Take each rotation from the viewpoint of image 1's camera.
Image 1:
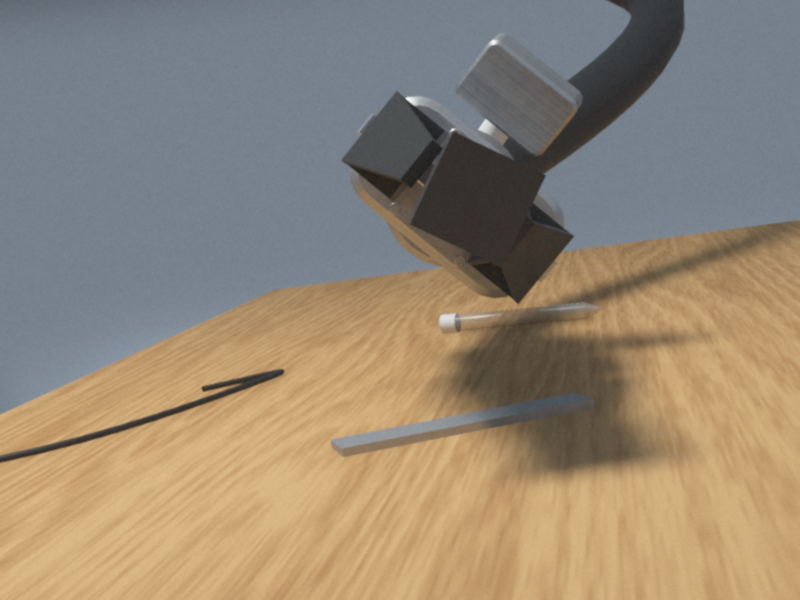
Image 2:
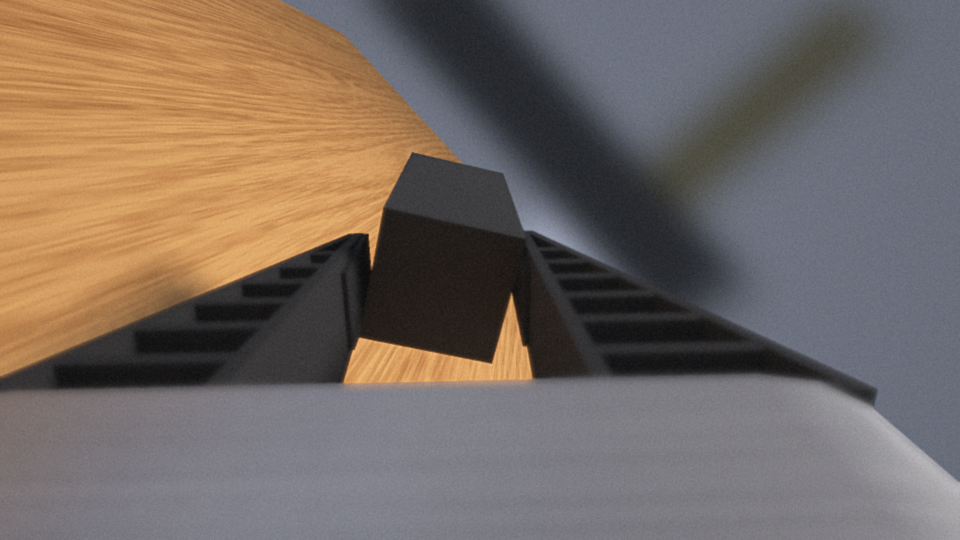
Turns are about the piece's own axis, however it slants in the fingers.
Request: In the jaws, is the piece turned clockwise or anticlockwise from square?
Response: anticlockwise

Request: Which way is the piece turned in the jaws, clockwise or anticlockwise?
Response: anticlockwise
